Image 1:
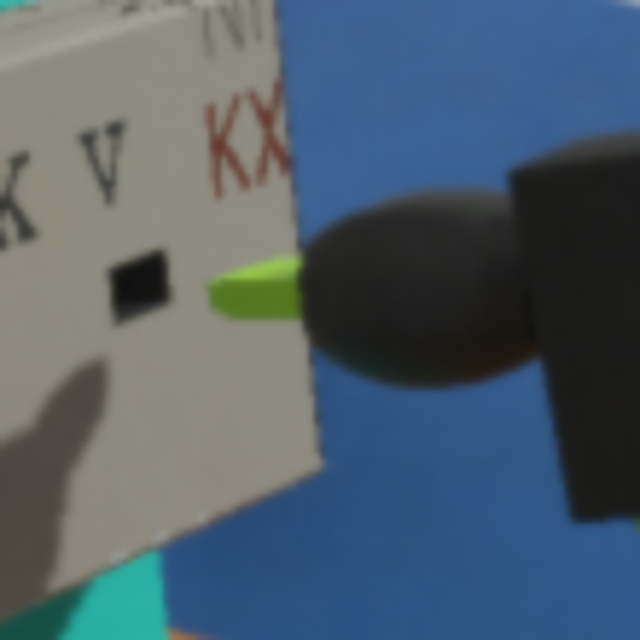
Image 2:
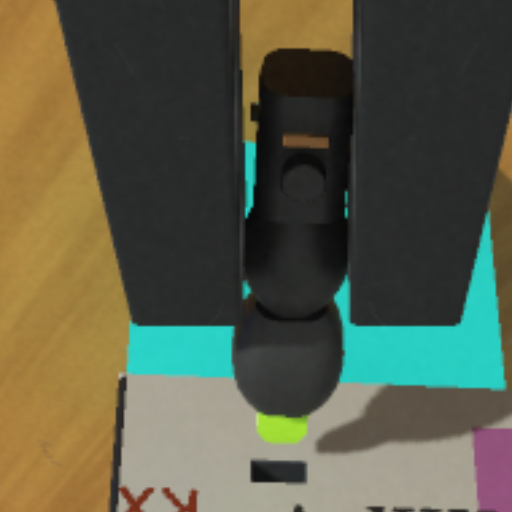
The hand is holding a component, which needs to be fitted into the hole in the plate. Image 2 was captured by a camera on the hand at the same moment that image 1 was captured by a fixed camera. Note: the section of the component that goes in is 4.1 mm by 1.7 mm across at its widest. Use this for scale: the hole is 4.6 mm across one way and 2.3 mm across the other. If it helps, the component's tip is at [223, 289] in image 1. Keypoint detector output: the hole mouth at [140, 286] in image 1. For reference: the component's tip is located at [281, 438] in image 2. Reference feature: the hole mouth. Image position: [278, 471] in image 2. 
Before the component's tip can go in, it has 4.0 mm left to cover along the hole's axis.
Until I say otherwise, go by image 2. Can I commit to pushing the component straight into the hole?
Yes. It's lined up and straight, so guide it straight in.
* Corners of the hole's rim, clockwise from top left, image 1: [109, 270], [165, 249], [170, 302], [114, 324]
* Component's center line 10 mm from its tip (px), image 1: [437, 288]
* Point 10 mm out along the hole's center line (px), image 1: [350, 285]
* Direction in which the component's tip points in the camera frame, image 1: [-0.86, 0.02, 0.52]
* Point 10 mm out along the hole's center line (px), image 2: [284, 388]
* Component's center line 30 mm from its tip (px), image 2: [304, 136]
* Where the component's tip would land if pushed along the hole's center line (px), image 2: [278, 470]
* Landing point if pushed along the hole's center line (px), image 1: [140, 290]
